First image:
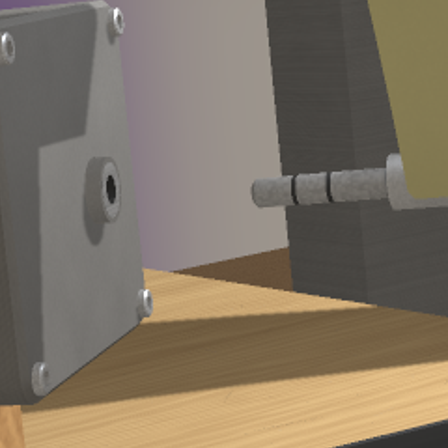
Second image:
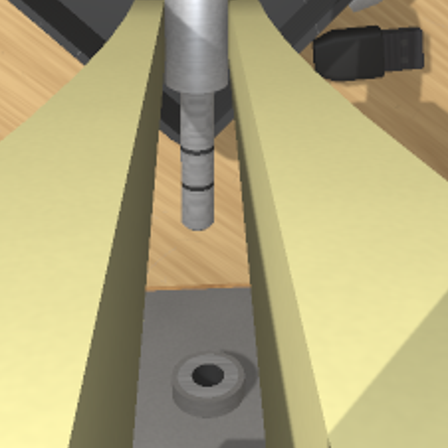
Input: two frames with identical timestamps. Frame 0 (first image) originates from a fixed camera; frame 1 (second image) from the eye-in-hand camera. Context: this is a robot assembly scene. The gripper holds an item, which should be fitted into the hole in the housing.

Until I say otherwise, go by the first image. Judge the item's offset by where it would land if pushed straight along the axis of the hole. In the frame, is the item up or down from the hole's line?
It's down from the line in the frame.

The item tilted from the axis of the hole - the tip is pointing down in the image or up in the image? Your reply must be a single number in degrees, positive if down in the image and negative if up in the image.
1

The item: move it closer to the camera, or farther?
Closer

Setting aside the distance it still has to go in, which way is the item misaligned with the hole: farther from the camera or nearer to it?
Farther
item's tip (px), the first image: (254, 193)
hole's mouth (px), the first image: (111, 189)
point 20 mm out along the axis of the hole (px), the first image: (198, 184)
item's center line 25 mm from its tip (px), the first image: (368, 184)
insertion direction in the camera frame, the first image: [-0.94, 0.06, 0.34]
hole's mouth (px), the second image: (208, 375)
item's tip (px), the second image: (197, 225)
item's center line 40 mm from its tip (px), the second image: (196, 30)
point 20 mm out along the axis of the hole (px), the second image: (204, 287)
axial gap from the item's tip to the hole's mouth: 3.19 cm
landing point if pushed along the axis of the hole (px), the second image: (203, 365)
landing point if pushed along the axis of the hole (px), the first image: (113, 202)
